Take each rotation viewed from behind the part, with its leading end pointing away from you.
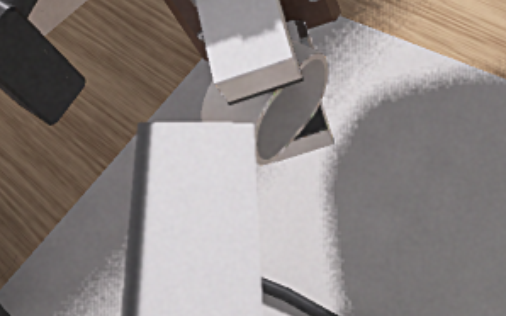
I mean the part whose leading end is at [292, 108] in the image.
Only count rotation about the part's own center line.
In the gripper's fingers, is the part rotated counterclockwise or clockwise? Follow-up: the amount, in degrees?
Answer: counterclockwise, 18 deg
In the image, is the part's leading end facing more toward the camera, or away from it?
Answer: toward
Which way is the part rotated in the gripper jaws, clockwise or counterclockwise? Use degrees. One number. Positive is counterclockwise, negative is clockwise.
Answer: 18
